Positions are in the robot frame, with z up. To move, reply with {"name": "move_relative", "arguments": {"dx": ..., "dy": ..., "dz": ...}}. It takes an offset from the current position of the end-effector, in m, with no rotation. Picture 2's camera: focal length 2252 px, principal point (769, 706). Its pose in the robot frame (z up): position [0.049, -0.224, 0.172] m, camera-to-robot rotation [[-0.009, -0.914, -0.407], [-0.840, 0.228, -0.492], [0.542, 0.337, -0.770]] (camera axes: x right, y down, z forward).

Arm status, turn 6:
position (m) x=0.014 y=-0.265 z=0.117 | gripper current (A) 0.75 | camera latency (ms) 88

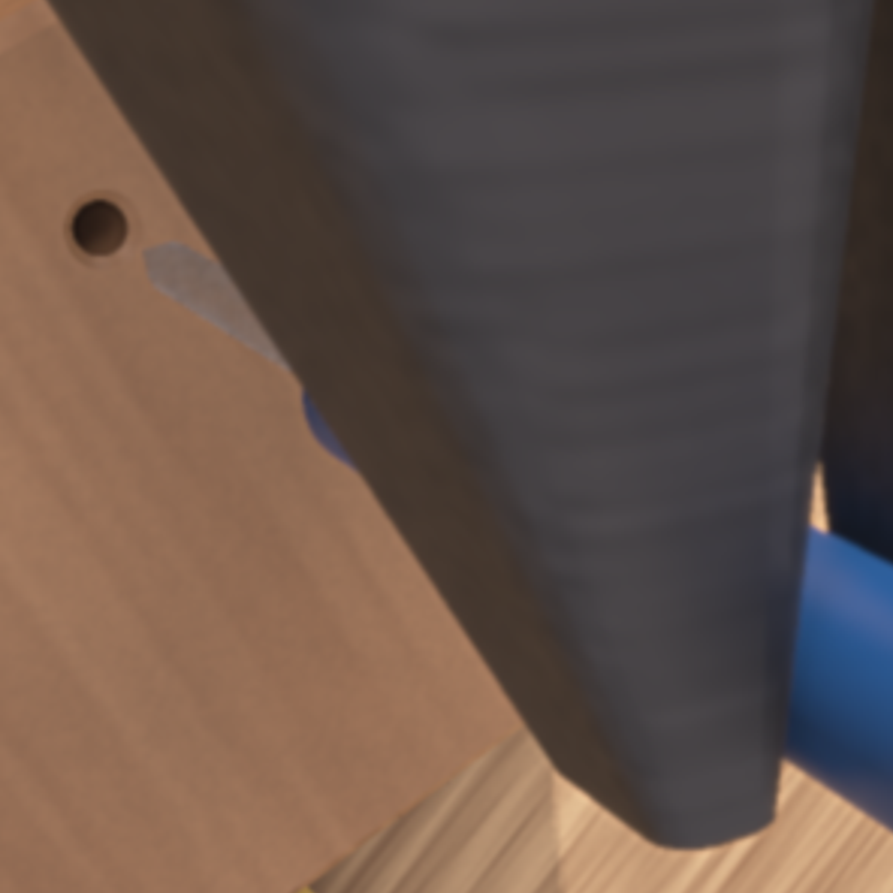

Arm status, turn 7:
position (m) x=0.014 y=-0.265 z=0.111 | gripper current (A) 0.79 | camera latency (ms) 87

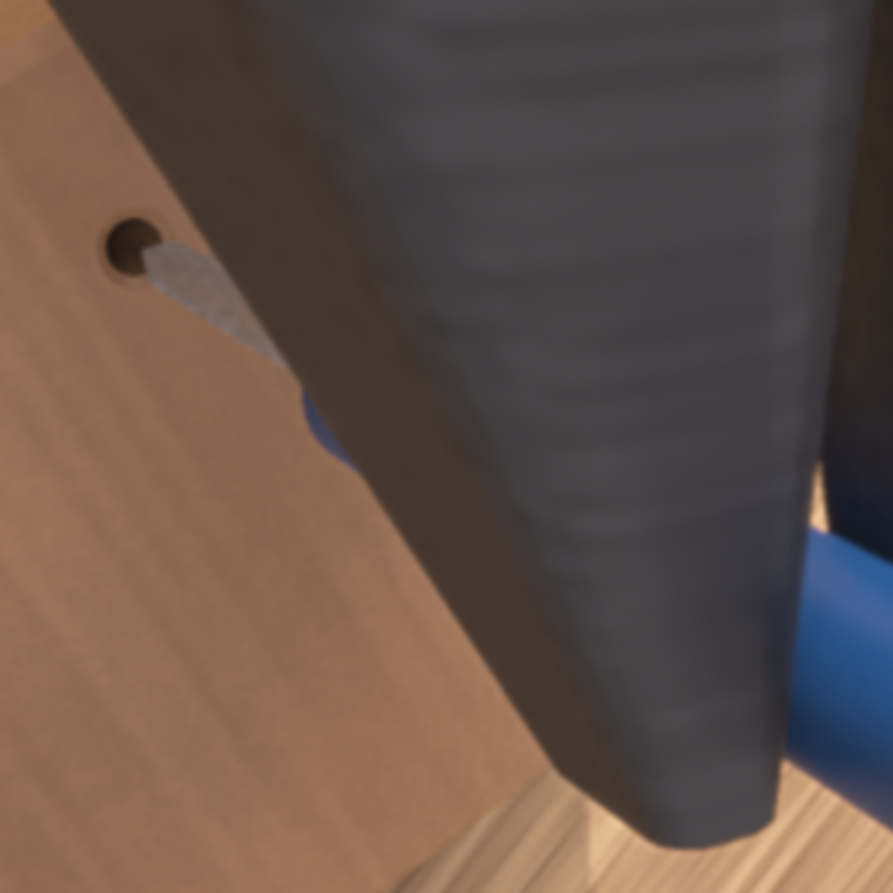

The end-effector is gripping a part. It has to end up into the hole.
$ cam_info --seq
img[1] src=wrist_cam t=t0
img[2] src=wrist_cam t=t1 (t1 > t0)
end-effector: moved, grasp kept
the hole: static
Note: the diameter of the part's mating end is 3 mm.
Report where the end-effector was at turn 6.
x=0.014 y=-0.265 z=0.117

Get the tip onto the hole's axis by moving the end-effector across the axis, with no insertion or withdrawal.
{"name": "move_relative", "arguments": {"dx": 0.000, "dy": 0.000, "dz": 0.000}}
